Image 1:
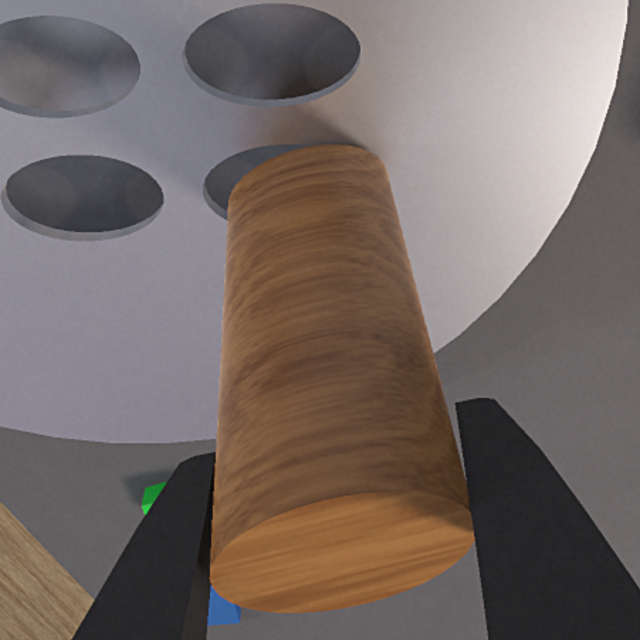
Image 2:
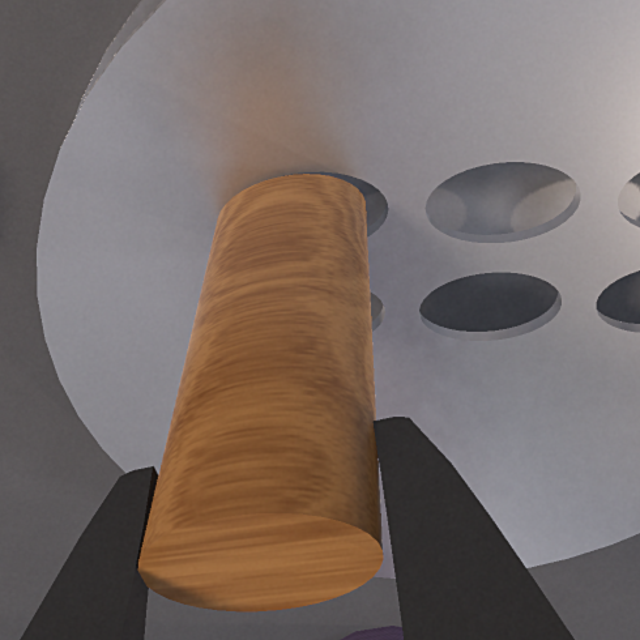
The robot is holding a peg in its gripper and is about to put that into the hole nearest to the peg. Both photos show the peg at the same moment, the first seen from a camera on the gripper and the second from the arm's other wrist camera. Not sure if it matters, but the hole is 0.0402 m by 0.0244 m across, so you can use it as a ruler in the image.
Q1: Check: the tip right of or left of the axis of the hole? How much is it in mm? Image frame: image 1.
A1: 5.6 mm right
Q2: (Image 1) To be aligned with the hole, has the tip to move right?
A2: No
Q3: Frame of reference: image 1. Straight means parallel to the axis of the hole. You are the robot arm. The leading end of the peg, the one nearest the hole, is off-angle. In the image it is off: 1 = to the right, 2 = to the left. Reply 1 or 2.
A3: 2
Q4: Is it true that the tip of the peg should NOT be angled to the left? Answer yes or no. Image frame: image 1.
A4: yes
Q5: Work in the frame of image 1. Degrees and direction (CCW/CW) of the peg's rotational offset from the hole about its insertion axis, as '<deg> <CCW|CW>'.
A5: 12.6 CCW
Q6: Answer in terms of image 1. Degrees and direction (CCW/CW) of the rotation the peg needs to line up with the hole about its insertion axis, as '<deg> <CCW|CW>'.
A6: 12.6 CW
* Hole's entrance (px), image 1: (284, 189)
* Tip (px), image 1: (307, 192)
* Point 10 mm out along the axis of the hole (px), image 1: (282, 210)
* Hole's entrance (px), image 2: (311, 213)
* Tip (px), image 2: (290, 216)
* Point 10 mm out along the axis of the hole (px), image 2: (313, 233)
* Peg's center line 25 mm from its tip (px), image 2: (285, 270)
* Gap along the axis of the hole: 1.6 mm
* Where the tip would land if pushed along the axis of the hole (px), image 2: (290, 213)
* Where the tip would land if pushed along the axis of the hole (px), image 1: (307, 189)
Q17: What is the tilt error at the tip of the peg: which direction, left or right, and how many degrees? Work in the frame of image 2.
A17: Right, 4.3°
